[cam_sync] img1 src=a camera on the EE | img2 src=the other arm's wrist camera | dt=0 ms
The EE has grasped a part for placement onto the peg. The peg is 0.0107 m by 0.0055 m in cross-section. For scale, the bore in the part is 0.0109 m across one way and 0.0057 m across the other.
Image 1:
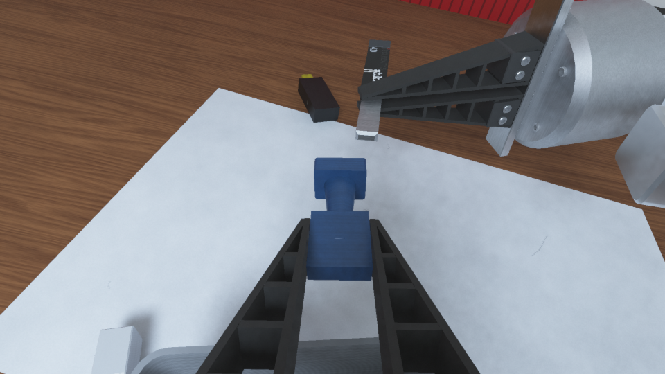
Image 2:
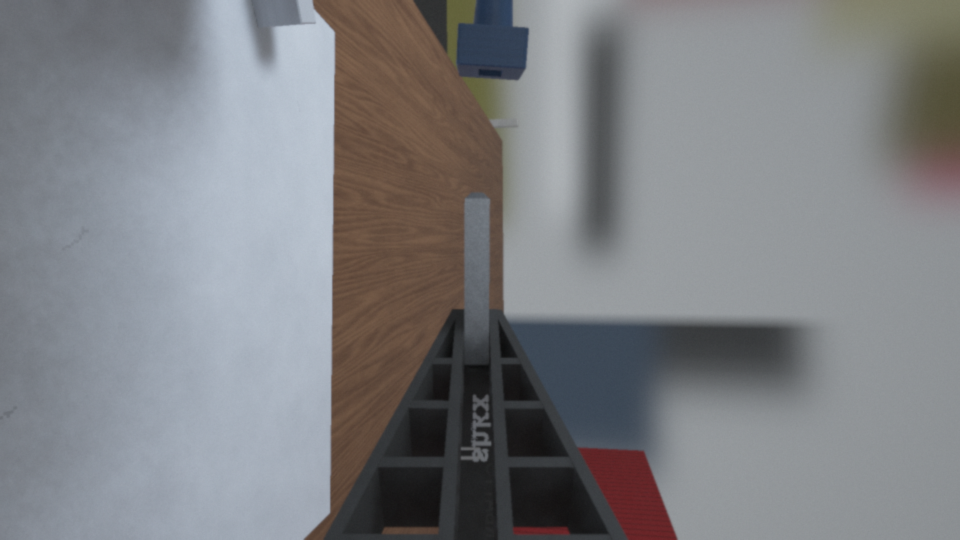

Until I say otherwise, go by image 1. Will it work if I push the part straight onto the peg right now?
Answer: No. Swing the part's rear end 7° to the left and 4° away from the viewer, pivoting on its leading end. Move the part 8.9 mm to the right and 2.1 mm away from the viewer. Then guide it straight on.
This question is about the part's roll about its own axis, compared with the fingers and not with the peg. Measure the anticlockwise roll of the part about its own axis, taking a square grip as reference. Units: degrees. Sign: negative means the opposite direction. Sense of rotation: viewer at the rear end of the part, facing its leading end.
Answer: 0
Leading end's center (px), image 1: (340,172)
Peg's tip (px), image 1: (366,137)
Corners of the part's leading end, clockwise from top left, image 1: (314,157), (366,157), (364,186), (316,185)
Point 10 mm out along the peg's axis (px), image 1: (364,150)
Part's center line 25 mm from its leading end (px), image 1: (339,215)
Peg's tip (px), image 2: (477,193)
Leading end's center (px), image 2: (490,73)
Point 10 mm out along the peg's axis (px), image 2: (477,149)
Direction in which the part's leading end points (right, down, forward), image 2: [-0.06, 0.97, 0.22]
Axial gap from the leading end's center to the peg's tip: 29.2 mm
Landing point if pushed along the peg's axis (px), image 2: (489,195)
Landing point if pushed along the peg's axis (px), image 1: (348,131)
